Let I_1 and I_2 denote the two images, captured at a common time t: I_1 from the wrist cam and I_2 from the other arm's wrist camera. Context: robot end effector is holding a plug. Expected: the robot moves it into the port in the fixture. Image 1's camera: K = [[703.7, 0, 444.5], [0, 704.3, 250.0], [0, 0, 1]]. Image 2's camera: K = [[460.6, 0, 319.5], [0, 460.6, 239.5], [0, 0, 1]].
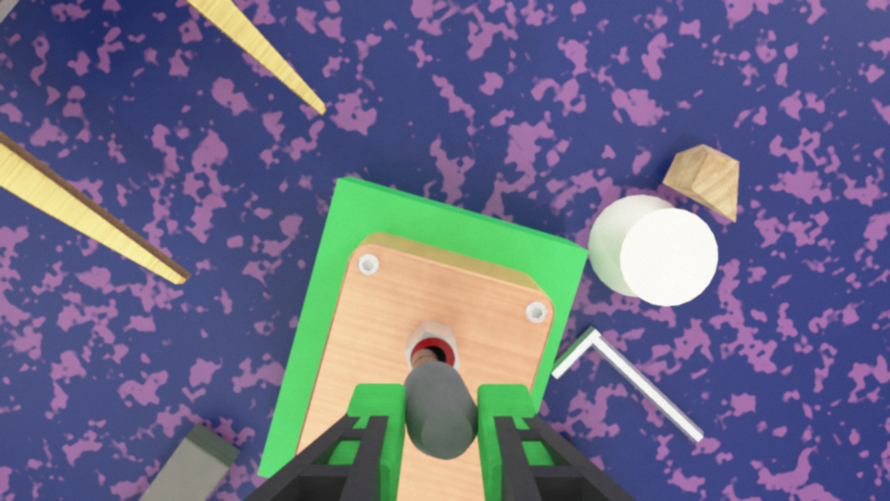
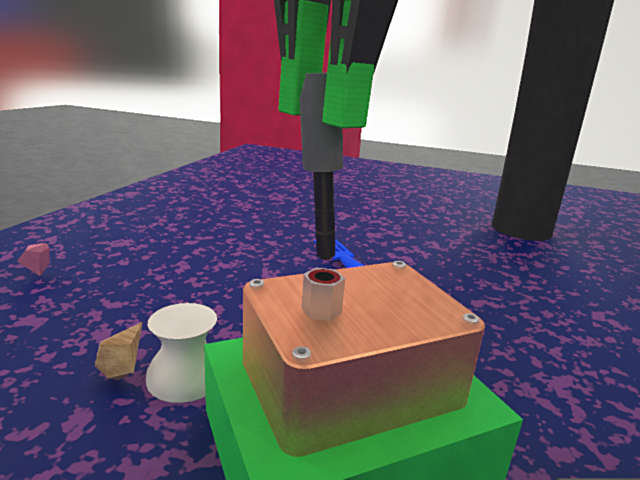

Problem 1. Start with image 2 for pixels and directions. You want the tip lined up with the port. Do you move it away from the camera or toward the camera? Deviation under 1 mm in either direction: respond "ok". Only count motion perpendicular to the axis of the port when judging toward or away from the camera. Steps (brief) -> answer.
Image 2: tip at (326, 257), port at (324, 276)
Image 1: tip at (424, 361), port at (432, 359)
Let g be the gap along the axis, d the offset away from image 2's camera, and s the offset to the right in image 2
s ≈ 0.1 mm
In image 2 it looks 6.4 mm out along the axis: 0.9 g + 0.44 d = 6.4
In image 1 it looks -2.0 mm across the axis (right is positive): 0.72 d - 0.69 s = -2.0
Solving: g = 8.4 mm, d = -2.7 mm
Final answer: away
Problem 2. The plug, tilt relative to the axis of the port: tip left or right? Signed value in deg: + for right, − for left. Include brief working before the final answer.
Tip at (326, 257)
50 mm back along its center line: (320, 99)
If it were straight, that would be at (338, 99)
The difference has a component of 17.8 px left
At about 3.45 px/mm, that's 17.8 / 3.45 = 5.2 mm
Its tail end leans asin(5.2 / 50) = 6° that way, so its tip points right
Final answer: +6
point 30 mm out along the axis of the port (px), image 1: (433, 398)
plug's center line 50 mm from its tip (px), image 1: (442, 421)
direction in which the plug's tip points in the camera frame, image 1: [-0.09, -0.04, 0.99]
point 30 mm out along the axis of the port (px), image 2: (331, 191)
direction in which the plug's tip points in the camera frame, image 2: [0.04, 0.93, 0.37]
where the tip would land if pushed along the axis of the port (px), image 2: (324, 279)
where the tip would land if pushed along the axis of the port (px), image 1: (424, 352)
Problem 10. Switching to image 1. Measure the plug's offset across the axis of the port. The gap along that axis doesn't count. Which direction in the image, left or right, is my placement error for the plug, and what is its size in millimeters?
Left, 2.0 mm
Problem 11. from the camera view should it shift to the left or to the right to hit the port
to the right
